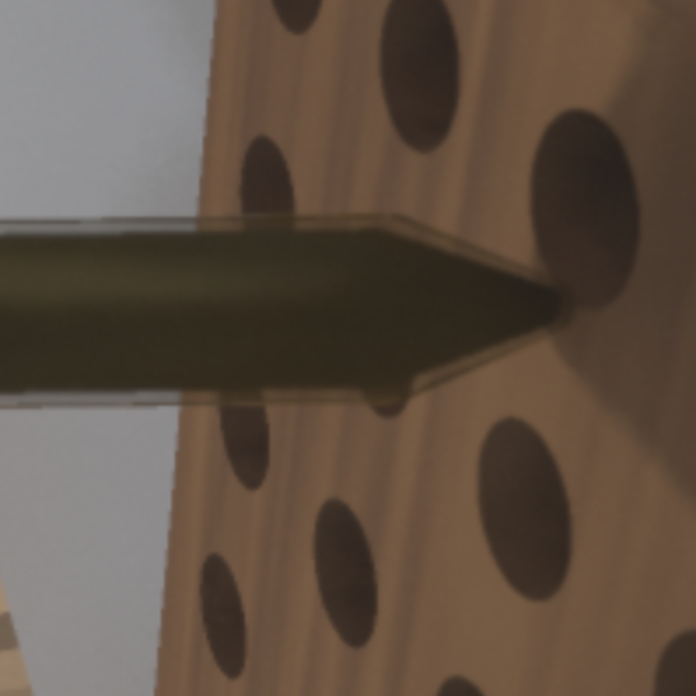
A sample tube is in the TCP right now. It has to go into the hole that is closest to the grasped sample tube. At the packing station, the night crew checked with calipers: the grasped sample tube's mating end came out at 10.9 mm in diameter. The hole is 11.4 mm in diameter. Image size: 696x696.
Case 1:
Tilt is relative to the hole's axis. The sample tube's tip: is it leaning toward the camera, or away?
away
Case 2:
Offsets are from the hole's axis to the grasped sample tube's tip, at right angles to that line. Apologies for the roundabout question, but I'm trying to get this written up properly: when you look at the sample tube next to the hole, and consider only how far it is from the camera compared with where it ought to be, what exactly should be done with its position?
Move it closer to the camera
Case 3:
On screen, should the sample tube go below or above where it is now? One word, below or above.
above
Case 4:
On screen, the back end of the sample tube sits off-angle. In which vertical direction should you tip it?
Down
